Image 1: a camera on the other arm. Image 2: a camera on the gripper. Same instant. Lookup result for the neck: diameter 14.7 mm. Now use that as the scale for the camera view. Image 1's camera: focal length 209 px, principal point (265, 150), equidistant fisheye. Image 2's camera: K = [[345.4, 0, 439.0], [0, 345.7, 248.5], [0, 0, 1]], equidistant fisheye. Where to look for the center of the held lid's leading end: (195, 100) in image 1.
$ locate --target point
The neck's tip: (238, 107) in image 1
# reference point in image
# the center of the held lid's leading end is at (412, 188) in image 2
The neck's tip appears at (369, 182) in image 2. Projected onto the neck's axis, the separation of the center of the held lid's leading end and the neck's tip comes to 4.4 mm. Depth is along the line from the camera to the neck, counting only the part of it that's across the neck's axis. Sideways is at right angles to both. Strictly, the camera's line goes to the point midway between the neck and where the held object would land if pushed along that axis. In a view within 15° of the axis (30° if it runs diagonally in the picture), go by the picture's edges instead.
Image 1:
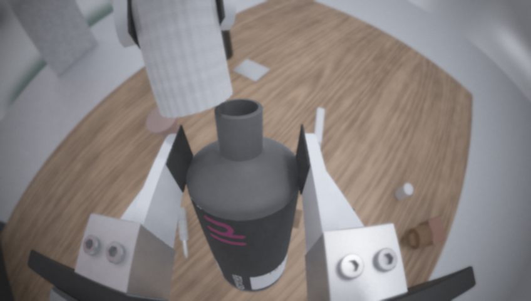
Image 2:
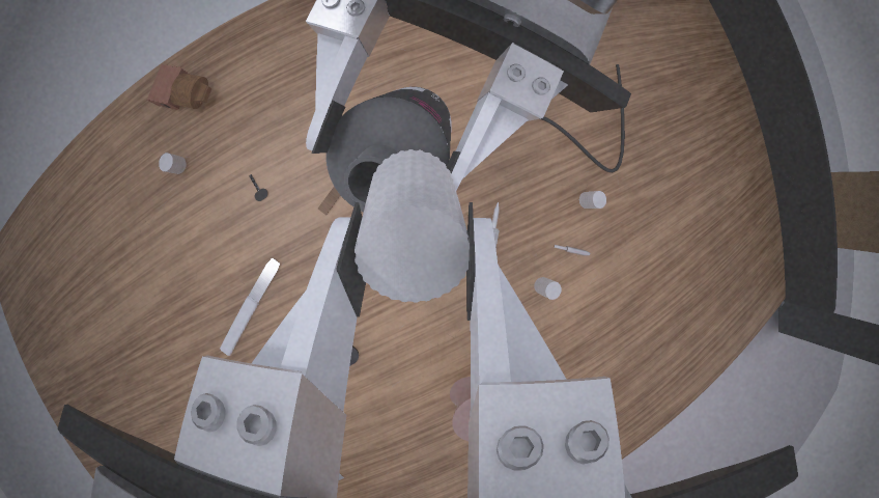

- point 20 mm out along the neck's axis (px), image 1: (235, 39)
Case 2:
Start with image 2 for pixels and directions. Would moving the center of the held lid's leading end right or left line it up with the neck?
left
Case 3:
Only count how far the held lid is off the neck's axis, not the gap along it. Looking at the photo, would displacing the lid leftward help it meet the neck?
Yes
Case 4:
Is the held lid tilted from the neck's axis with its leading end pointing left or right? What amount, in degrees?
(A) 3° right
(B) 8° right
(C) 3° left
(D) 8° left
D
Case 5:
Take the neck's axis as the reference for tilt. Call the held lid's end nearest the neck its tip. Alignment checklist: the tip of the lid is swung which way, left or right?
left
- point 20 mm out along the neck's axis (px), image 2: (349, 211)
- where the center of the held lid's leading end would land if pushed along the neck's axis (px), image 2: (414, 183)
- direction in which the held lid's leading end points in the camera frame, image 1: [0.13, 0.82, 0.55]
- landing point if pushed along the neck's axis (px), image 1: (198, 114)
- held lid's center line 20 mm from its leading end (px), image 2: (412, 228)
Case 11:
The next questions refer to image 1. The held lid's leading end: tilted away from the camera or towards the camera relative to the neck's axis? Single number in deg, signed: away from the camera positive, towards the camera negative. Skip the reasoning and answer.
-3
